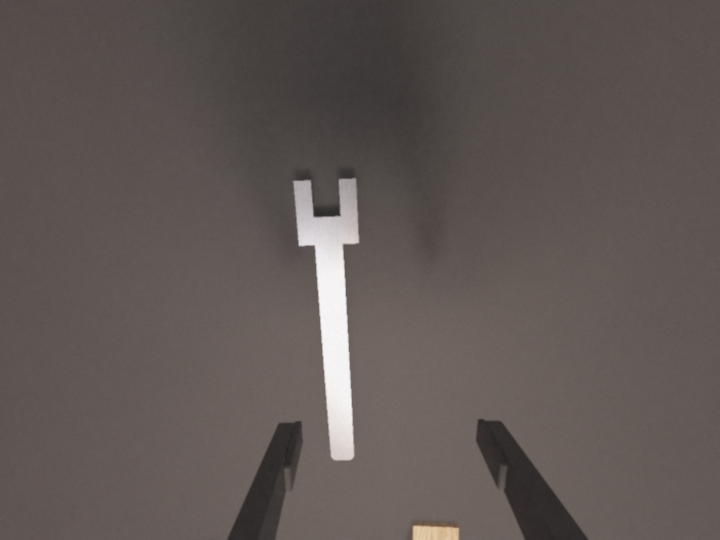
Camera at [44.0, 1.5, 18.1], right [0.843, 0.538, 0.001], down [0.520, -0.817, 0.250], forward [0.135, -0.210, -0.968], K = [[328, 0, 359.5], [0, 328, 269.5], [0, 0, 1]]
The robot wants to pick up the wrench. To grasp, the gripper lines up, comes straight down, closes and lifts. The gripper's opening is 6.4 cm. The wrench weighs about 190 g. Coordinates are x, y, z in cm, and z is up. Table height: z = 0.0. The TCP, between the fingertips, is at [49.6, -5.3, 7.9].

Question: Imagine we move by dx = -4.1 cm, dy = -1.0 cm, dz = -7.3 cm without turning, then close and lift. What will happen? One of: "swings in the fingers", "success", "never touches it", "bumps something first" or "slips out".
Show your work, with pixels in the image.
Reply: Open fingertips: [253, 318] and [365, 317]
Their height above the table: 0.6 cm
Way in: clear.
The fingers overlap it by 0.3 cm from their tips.
Width at the pads: 1.4 cm
Once gripped, the pads press on it head-on.
Weight: about 190 g
Center of mass: [334, 320], 0.2 cm horizontally from the middle of where it's gripped
The pads can hold that.
Answer: success

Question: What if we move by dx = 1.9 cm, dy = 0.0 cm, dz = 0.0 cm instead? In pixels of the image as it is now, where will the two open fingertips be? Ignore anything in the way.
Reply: [345, 454] and [515, 452]

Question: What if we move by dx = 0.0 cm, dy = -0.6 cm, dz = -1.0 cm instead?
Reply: [298, 423] and [458, 421]

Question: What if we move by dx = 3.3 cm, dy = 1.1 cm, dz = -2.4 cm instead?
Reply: [387, 407] and [531, 405]

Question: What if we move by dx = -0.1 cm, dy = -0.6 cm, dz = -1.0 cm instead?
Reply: [296, 424] and [456, 422]

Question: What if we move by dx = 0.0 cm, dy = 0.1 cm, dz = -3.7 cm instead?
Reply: [316, 373] and [451, 372]

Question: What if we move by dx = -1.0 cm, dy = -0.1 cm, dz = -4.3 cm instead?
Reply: [299, 359] and [429, 358]

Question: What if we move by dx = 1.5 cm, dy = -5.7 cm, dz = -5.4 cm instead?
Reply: [291, 446] and [403, 445]
